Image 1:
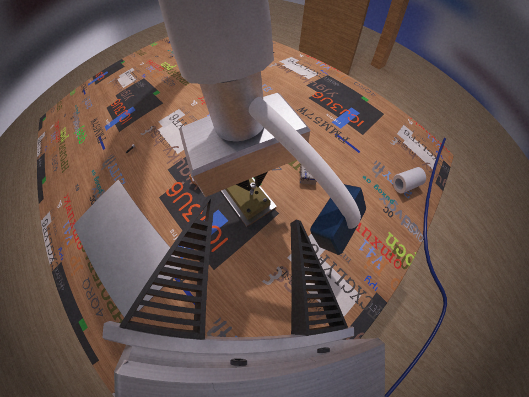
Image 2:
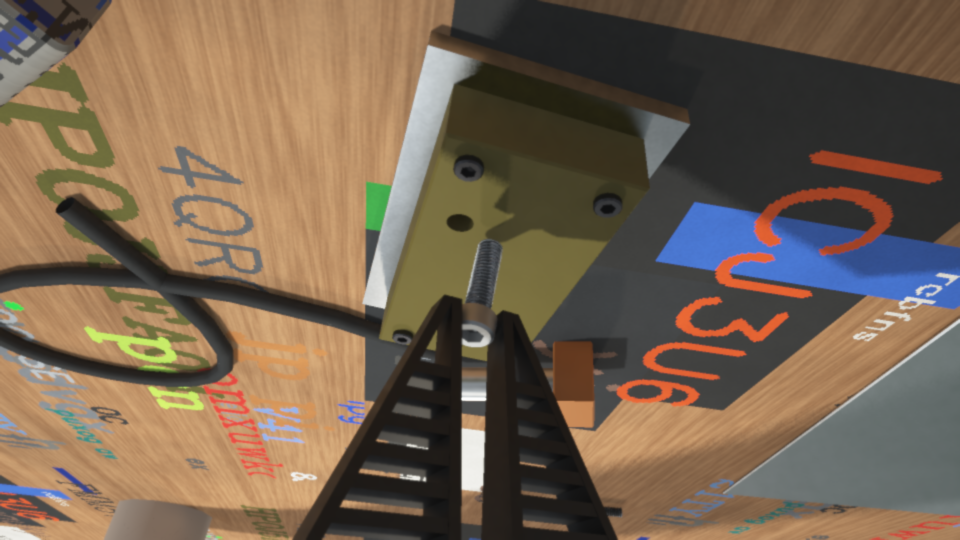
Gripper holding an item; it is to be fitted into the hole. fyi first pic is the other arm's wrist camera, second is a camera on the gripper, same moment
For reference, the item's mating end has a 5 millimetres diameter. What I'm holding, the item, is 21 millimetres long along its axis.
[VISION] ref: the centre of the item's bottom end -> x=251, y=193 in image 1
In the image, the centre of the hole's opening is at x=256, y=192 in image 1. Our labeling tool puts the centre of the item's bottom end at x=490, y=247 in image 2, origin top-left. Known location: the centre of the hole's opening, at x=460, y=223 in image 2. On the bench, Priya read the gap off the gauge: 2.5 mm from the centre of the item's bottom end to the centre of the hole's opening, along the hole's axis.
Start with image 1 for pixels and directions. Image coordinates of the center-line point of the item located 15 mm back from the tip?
x=252, y=187
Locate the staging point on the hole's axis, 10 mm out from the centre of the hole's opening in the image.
x=256, y=188
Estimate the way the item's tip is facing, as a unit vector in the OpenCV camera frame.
[-0.14, 0.48, 0.87]
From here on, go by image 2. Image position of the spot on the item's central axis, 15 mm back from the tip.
x=477, y=307
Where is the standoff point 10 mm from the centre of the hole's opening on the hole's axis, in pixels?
x=454, y=264
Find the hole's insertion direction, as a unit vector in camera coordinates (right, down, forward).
[0.07, -0.81, 0.59]
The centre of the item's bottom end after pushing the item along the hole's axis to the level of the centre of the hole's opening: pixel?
x=491, y=237
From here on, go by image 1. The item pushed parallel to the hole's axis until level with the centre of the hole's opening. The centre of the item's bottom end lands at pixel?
x=251, y=194
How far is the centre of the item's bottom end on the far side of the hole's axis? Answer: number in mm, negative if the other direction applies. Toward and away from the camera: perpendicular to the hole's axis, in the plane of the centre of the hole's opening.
-2.3
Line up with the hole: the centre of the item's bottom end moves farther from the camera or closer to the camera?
farther
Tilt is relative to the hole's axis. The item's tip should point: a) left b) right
b
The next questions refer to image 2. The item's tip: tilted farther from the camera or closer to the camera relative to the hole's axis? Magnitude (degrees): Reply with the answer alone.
5° farther
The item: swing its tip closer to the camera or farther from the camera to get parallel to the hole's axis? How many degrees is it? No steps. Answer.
5° closer
